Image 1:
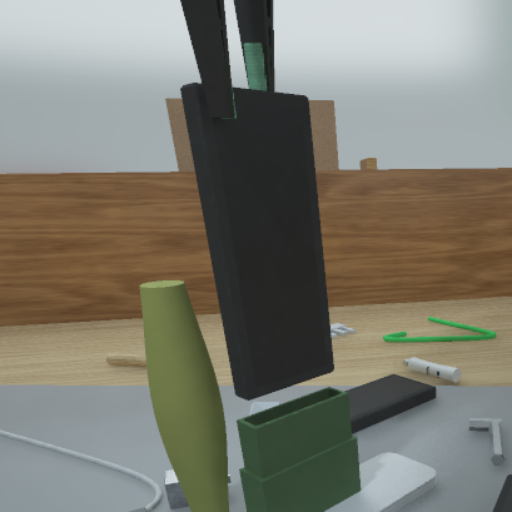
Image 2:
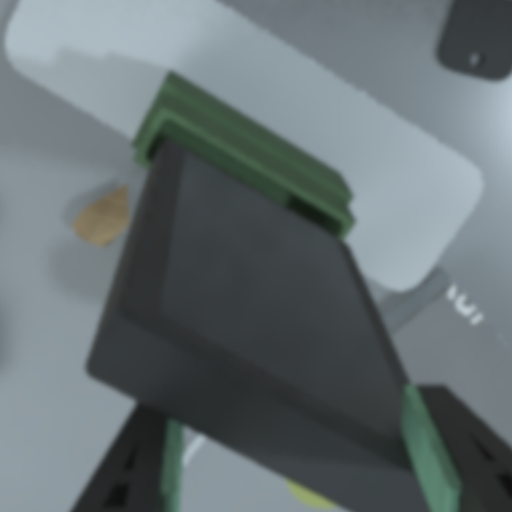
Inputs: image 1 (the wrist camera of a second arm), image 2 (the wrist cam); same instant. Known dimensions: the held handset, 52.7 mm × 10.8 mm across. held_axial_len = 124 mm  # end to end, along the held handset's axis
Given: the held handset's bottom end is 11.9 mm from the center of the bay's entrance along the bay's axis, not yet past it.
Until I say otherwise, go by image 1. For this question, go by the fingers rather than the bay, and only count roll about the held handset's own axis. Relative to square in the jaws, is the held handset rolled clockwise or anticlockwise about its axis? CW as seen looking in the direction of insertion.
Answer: Clockwise
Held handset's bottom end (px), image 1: [288, 383]
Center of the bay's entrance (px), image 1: [295, 405]
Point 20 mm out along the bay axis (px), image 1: [290, 367]
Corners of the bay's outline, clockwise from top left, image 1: [241, 419], [328, 387], [343, 392], [256, 426]
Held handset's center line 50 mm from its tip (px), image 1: [274, 280]
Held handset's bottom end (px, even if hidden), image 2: [250, 211]
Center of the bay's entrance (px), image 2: [246, 191]
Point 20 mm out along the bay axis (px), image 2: [248, 209]
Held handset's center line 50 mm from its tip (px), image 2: [257, 271]
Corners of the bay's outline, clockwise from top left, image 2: [164, 115], [347, 224], [322, 263], [142, 158]
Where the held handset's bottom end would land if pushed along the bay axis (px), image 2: [248, 200]
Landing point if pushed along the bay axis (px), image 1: [290, 405]
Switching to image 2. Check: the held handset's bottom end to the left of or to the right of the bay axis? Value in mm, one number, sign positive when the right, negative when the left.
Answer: 0.8
